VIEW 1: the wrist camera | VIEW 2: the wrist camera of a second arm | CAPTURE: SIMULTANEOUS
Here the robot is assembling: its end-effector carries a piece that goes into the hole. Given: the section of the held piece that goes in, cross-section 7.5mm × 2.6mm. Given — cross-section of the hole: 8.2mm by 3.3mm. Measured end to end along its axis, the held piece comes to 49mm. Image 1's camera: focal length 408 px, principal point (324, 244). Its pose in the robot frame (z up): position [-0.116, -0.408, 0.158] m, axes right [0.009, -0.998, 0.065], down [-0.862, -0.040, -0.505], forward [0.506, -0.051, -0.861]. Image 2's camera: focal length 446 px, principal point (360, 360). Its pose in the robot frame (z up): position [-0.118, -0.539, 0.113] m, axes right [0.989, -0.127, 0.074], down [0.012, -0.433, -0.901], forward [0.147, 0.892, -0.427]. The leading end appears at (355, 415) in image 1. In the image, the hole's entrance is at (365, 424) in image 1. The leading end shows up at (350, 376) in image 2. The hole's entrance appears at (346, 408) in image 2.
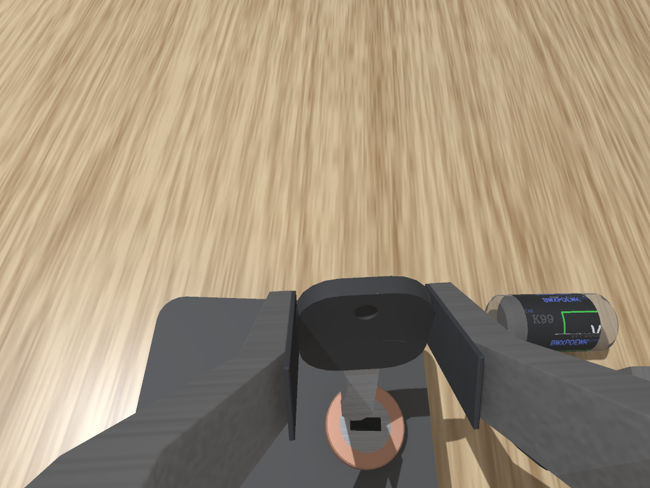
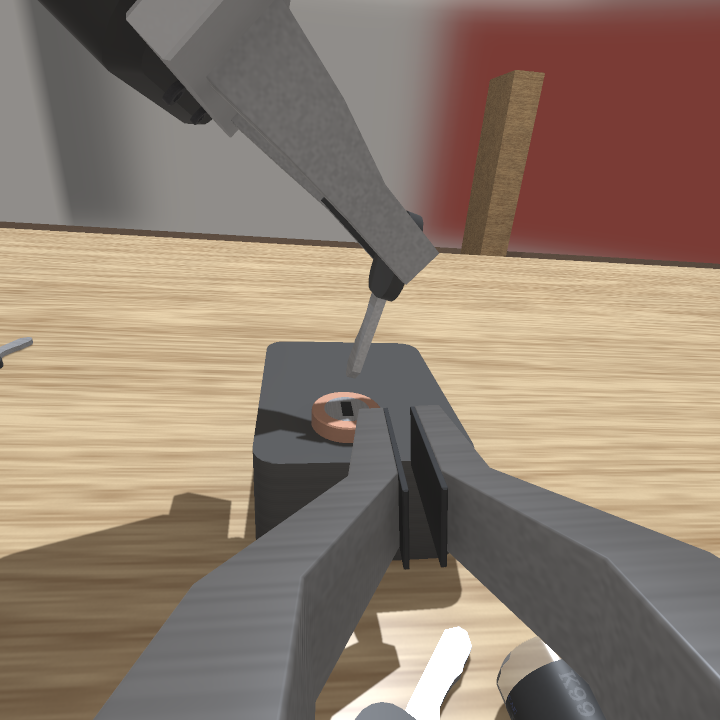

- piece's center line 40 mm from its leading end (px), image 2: (396, 244)
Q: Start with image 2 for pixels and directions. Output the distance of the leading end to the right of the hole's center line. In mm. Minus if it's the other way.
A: +0.4
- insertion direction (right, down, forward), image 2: [-0.07, 0.90, 0.43]
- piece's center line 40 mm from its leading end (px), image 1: (363, 318)
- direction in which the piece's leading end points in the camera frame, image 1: [0.02, 0.72, 0.70]
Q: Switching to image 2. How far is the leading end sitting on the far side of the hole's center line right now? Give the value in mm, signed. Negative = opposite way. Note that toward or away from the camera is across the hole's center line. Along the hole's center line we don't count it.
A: +3.8
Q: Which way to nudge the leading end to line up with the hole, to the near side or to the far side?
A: near side
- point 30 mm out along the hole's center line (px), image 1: (388, 405)
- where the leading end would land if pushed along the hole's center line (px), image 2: (348, 402)
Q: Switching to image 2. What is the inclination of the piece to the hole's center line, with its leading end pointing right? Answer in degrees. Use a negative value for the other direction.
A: -14.4
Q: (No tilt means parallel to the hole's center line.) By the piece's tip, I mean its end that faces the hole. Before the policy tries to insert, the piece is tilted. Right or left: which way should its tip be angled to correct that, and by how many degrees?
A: Right, 14.4 degrees
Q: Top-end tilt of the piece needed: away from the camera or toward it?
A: The top end needs tilting 7.1° toward the camera.
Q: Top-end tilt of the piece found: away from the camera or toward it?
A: The top end is tilted 7.1° away from the camera.
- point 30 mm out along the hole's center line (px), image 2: (353, 313)
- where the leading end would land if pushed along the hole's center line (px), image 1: (351, 420)
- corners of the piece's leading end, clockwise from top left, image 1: (350, 410), (359, 409), (361, 420), (351, 420)
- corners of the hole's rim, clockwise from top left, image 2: (340, 401), (350, 401), (353, 416), (342, 416)
